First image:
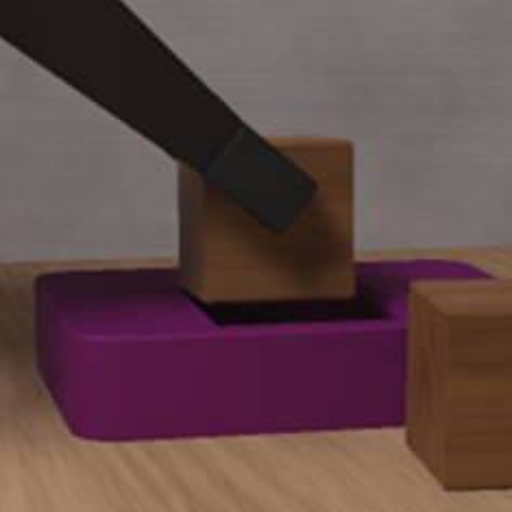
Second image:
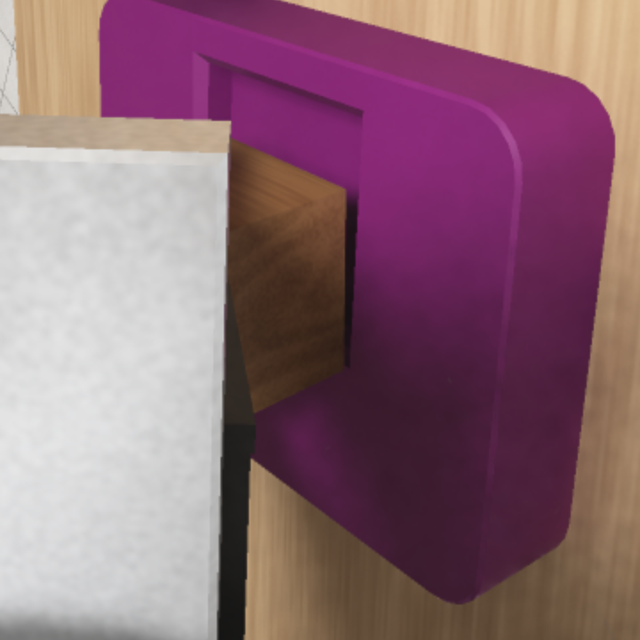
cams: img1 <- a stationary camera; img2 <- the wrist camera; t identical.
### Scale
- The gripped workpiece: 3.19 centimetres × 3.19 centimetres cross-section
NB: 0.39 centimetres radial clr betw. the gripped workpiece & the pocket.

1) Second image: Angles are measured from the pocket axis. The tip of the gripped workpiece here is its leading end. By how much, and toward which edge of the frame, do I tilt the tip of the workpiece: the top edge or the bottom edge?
3.0° toward the bottom edge

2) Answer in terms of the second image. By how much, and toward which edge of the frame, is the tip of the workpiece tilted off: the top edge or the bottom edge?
3.0° toward the top edge

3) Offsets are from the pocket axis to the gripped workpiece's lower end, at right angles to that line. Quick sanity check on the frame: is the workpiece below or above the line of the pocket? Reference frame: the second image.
Below

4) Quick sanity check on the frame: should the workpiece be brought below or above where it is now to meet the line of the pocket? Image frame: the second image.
Above

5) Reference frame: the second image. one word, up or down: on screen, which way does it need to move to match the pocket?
up

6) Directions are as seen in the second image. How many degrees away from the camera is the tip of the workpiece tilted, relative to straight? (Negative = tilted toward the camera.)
-1.8°

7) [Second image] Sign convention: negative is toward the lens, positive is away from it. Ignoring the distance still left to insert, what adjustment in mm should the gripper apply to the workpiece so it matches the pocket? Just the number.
2.4

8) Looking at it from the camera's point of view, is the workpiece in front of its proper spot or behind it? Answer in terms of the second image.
front

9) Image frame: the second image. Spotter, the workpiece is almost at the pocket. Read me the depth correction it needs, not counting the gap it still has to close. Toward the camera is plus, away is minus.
-2.4 mm
